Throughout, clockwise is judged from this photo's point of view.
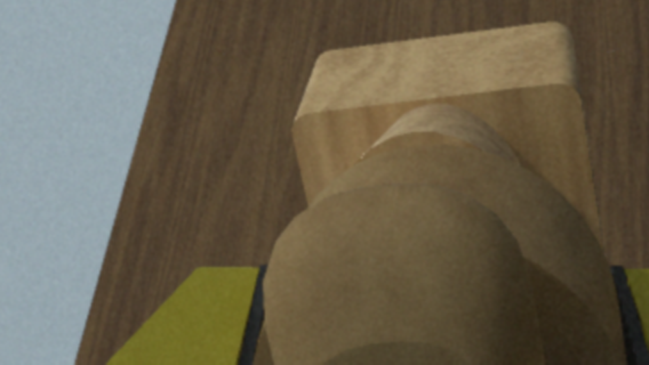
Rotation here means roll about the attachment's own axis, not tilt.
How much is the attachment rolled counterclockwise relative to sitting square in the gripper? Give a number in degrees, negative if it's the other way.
+10
